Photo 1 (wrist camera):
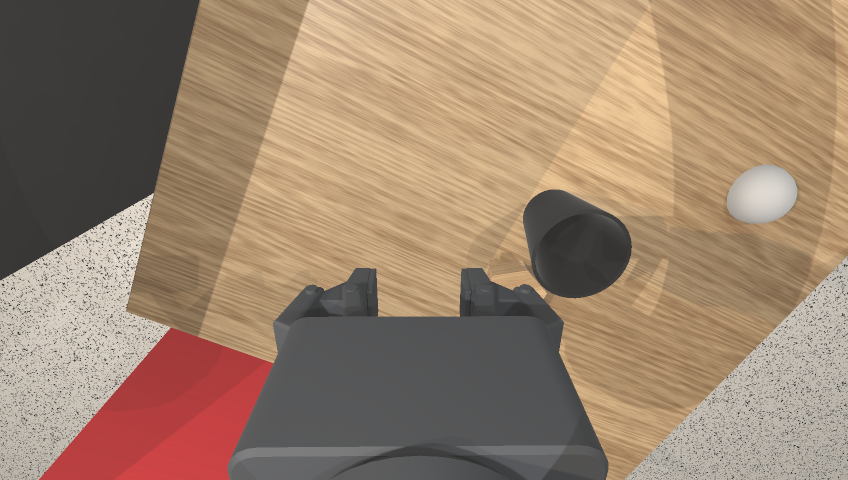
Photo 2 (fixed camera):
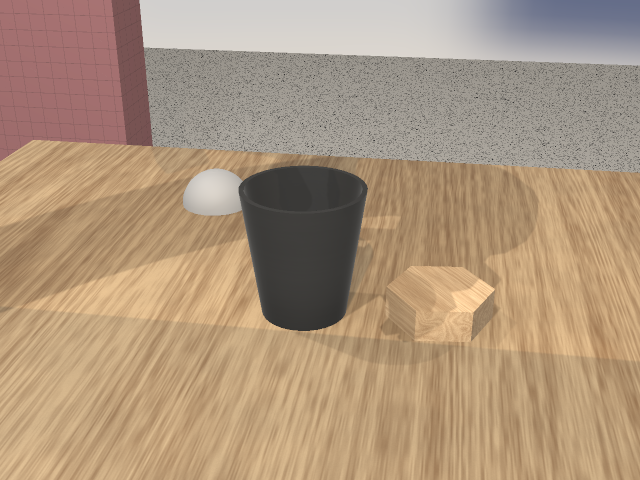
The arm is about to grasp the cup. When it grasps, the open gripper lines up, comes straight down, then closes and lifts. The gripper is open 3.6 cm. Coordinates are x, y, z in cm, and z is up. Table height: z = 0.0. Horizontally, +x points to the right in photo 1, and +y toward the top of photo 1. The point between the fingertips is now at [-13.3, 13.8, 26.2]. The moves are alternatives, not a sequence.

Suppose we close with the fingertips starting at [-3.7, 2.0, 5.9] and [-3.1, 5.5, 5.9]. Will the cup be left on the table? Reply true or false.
true

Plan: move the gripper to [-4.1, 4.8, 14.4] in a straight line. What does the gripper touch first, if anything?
Nothing

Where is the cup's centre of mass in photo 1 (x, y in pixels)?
[563, 232]
